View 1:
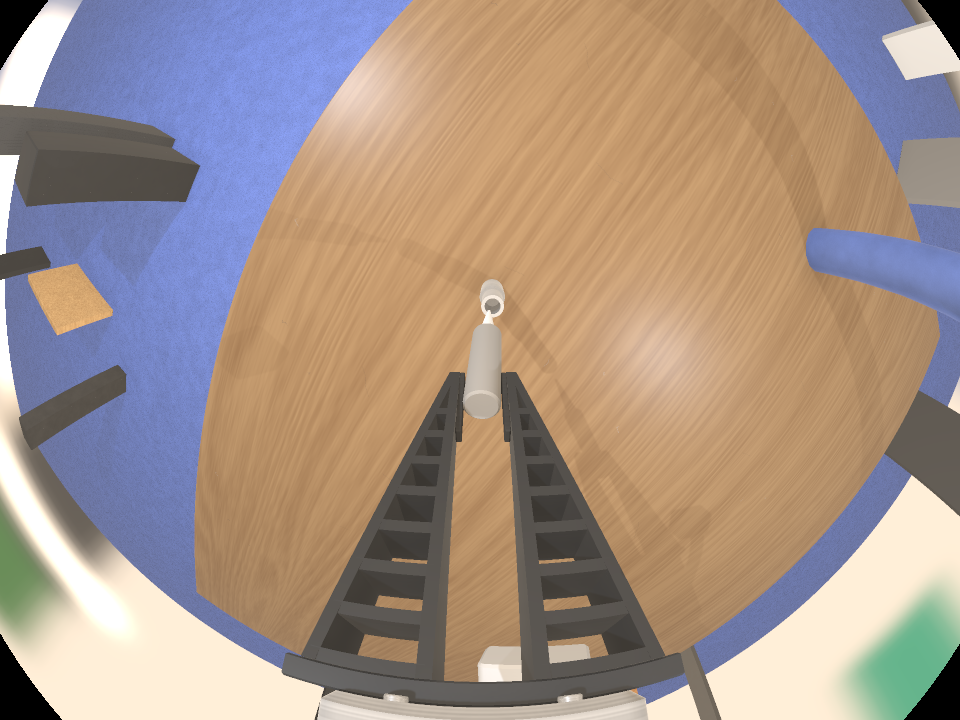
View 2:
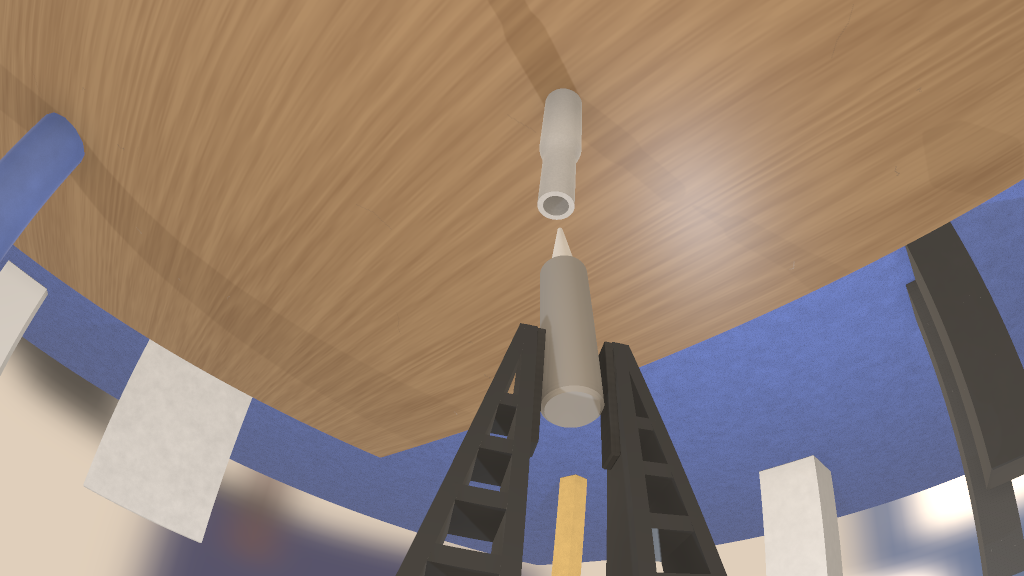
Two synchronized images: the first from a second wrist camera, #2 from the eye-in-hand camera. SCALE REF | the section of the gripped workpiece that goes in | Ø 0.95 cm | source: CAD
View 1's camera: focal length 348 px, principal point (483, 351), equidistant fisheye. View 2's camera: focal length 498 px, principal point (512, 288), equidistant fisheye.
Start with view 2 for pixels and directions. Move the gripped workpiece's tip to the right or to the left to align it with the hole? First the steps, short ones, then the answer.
Tip at (560, 229), hole at (555, 205)
Gap along the axis ≈ 14.1 mm
Pushed straight in, it lands at (561, 205)
Its miss has a component of 5.8 px to the right
Scale that way ≈ 2.53 px/mm
Offset = 5.8 / 2.53 = 2.3 mm
Answer: left
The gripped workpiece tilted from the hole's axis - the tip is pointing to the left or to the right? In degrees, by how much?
4° left
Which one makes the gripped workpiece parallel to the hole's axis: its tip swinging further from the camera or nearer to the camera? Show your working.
If it were straight, the gripped workpiece would be seen about 43° from end-on
It's seen about 29° from end-on
Its back end leans 43 - 29 = 14° nearer to the camera, so its tip points further from the camera
Answer: nearer
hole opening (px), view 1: (492, 306)
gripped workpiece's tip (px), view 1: (489, 311)
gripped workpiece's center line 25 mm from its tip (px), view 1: (487, 331)
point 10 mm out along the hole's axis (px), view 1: (492, 309)
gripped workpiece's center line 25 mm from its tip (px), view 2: (562, 266)
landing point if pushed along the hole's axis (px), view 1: (489, 307)
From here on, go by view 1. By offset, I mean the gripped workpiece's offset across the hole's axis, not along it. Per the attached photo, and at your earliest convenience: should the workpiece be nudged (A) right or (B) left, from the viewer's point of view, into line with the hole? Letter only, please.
A
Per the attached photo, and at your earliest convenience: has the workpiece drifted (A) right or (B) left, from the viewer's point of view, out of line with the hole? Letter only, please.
B
